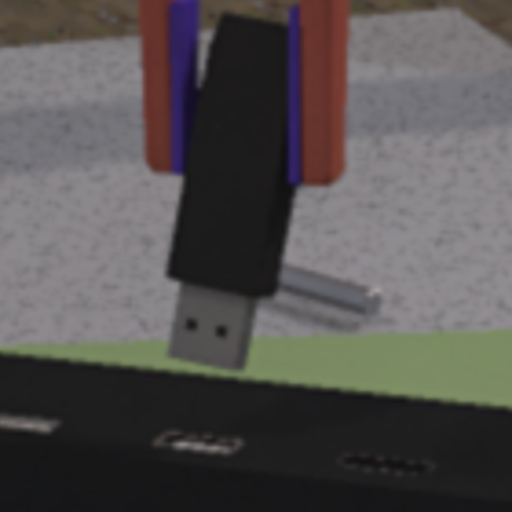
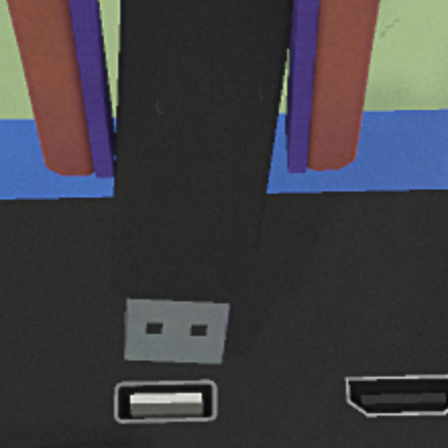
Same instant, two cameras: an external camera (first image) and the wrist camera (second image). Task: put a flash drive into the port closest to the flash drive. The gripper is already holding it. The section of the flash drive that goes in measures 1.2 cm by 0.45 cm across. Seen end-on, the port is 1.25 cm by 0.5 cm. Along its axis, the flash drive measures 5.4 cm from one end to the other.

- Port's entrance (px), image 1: (198, 443)
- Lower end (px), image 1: (205, 364)
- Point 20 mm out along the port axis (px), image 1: (194, 322)
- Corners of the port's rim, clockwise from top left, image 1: (156, 443), (169, 434), (240, 442), (227, 452)
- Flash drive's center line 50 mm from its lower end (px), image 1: (266, 46)
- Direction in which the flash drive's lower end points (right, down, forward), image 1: [-0.18, 0.97, 0.19]
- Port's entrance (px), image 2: (165, 401)
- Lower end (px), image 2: (173, 350)
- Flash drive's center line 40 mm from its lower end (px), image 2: (200, 60)
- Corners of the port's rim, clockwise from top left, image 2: (118, 385), (212, 383), (213, 417), (118, 419)
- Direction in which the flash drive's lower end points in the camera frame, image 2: [-0.10, 0.66, 0.75]
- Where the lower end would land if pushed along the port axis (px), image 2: (177, 398)
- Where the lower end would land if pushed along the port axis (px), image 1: (208, 443)
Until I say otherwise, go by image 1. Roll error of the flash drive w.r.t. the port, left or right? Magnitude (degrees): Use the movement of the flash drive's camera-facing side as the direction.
0°
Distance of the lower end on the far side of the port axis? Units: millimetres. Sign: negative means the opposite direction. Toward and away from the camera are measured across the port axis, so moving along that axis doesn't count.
-0.4
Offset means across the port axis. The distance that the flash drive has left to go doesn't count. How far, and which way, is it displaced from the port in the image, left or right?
1.6 mm right
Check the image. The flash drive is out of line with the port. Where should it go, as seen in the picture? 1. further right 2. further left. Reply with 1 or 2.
2
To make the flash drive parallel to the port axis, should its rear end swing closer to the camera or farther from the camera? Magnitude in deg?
Closer, 12°
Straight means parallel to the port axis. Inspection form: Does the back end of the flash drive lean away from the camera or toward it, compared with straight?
The back end leans 12° away from the camera.
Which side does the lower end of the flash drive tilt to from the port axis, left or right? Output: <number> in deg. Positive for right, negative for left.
-13
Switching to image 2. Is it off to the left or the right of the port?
right
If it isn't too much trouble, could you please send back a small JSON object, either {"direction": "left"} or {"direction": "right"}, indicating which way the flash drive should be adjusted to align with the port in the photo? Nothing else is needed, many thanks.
{"direction": "left"}
